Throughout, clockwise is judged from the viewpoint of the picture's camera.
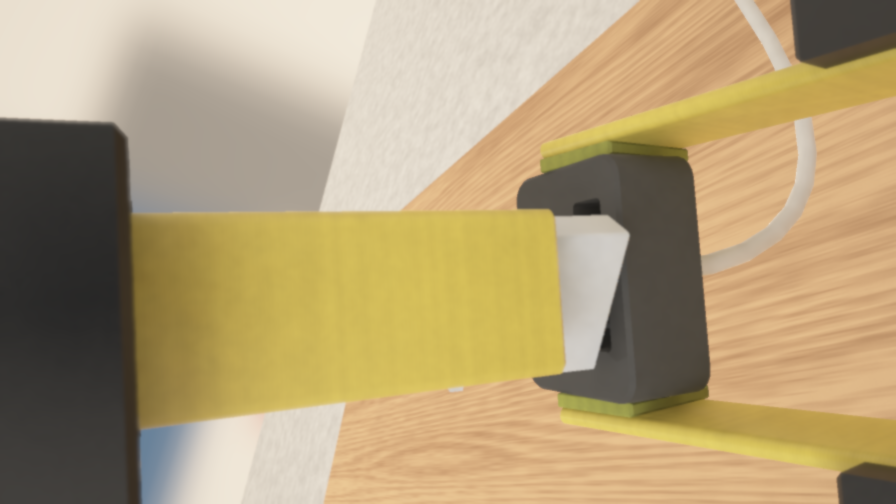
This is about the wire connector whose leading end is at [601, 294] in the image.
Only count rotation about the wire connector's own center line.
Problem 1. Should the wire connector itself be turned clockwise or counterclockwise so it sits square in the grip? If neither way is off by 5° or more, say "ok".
Counterclockwise
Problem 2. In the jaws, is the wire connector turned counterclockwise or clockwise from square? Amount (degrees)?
Clockwise, 32°
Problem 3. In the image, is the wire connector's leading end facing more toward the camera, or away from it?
Away
